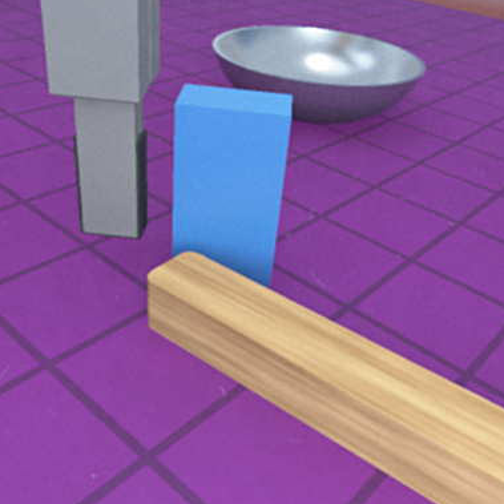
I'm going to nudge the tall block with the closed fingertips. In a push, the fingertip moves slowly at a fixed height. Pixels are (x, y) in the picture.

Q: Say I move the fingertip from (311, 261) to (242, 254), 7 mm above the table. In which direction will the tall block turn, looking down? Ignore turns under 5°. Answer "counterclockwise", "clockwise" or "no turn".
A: no turn

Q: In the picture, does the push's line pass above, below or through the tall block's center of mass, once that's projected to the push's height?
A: Through it

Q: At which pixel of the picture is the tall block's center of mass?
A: (229, 190)
